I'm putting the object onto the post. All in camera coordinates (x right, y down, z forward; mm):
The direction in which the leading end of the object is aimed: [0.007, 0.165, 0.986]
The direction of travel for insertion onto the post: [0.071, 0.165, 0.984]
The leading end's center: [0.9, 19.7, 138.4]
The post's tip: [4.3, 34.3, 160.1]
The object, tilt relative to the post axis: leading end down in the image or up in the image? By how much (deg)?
0 degrees
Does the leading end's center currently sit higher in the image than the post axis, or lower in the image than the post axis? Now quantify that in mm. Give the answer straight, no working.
higher, 10.7 mm
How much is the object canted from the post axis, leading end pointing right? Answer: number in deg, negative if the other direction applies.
-4
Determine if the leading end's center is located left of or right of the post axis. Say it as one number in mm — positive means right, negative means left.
-1.7
